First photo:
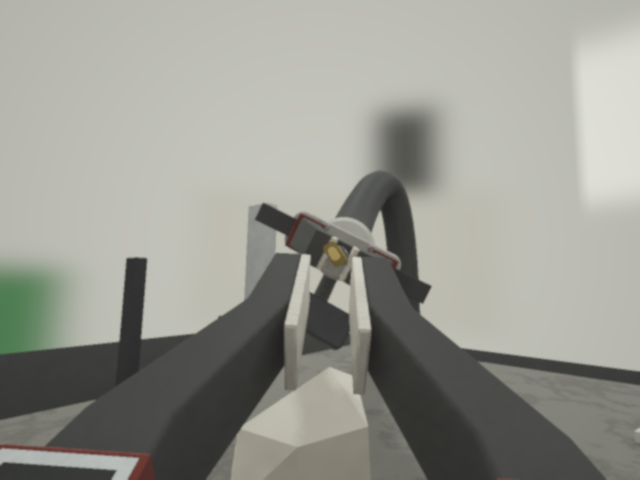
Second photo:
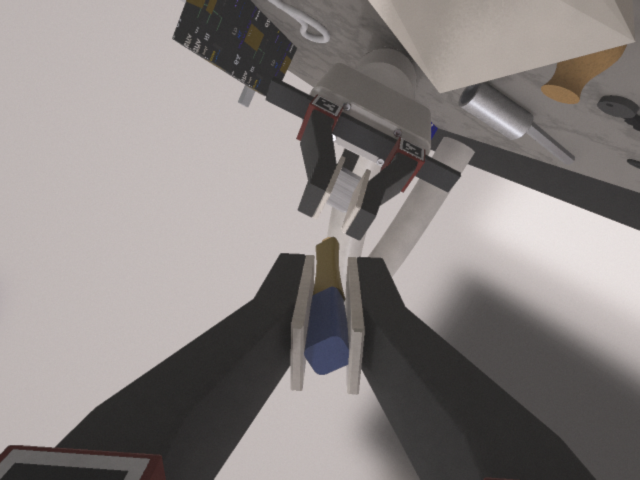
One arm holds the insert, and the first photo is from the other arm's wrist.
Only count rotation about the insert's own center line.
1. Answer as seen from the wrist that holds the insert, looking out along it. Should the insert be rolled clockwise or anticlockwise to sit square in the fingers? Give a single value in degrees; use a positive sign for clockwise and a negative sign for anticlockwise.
31
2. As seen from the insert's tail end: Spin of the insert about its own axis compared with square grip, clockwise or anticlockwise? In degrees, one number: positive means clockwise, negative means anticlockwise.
-31
